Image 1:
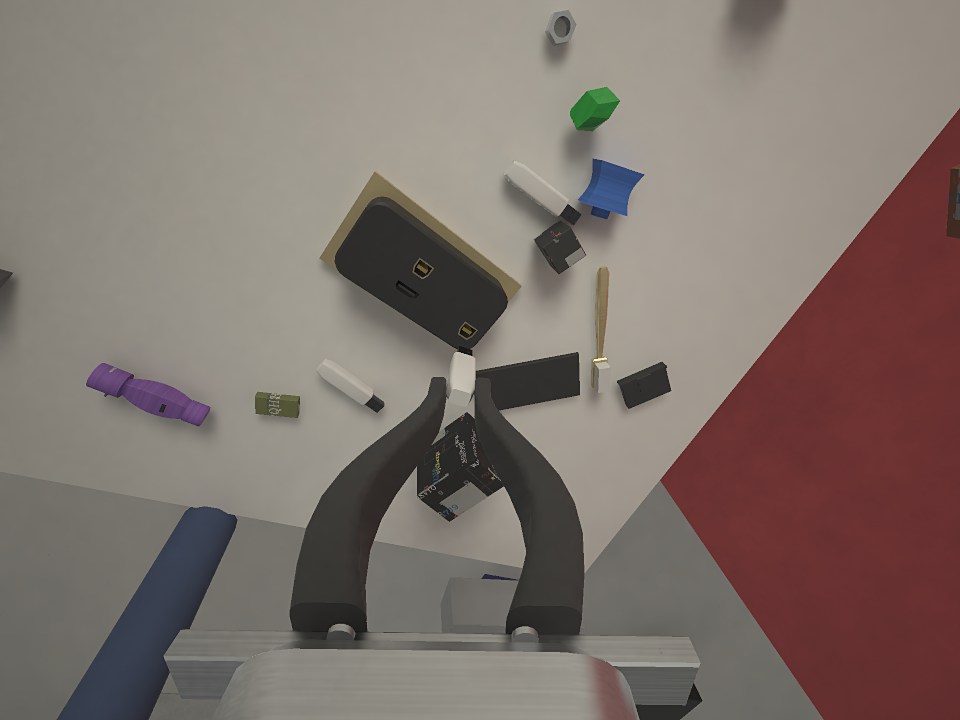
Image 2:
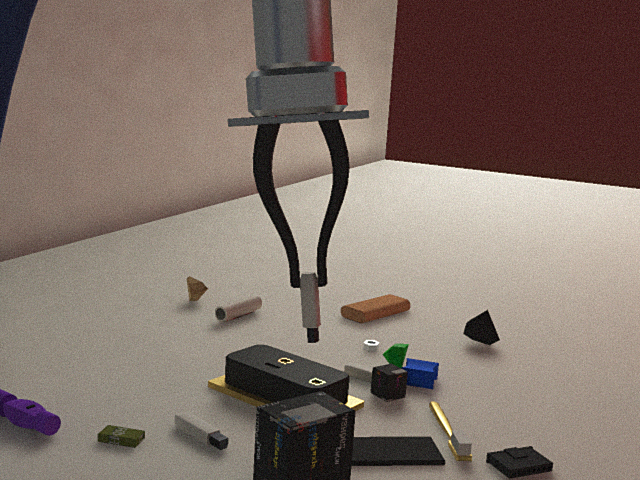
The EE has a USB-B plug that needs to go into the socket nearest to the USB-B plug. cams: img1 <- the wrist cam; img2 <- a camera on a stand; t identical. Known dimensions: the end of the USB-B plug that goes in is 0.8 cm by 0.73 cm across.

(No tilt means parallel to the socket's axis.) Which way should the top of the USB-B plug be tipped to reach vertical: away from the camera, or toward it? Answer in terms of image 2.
toward
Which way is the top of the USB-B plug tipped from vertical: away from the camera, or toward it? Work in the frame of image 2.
away
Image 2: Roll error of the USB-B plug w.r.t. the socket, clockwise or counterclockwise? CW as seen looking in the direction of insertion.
counterclockwise
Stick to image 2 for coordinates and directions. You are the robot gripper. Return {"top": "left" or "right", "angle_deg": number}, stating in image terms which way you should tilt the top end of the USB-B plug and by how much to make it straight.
{"top": "right", "angle_deg": 7}
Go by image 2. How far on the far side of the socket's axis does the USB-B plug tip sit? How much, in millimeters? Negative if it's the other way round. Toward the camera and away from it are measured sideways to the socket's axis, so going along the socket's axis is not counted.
1
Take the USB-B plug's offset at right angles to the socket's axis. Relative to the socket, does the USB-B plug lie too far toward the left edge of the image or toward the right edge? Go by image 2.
It lies too far toward the left edge.
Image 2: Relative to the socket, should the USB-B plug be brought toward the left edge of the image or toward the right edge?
It should be brought toward the right edge.
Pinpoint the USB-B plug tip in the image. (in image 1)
(463, 353)
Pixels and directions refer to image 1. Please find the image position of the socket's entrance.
(466, 331)
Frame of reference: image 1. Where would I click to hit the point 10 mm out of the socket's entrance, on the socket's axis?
(468, 338)
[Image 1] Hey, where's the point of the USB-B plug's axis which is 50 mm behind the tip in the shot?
(460, 394)
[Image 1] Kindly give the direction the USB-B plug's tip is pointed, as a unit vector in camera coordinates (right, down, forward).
[0.00, -0.39, 0.92]
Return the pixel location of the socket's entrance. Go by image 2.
(316, 381)
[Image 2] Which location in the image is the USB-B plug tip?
(312, 342)
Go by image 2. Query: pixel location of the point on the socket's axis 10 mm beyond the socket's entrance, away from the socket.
(317, 369)
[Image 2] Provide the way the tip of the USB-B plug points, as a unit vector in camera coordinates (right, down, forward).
[0.06, 0.99, 0.13]
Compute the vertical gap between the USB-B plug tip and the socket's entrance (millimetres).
31 mm
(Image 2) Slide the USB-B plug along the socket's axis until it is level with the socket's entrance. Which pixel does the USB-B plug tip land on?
(310, 381)
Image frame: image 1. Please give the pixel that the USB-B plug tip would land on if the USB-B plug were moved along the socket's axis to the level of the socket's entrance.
(459, 330)
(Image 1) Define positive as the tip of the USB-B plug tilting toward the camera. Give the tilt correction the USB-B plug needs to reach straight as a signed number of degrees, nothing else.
7
